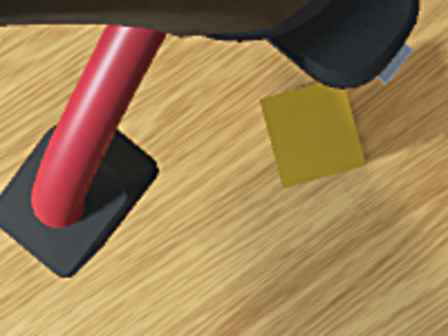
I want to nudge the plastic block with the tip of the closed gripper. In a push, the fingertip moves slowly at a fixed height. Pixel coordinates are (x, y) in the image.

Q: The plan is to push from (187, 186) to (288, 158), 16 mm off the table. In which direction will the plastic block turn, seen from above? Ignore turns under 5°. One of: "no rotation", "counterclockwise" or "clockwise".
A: counterclockwise
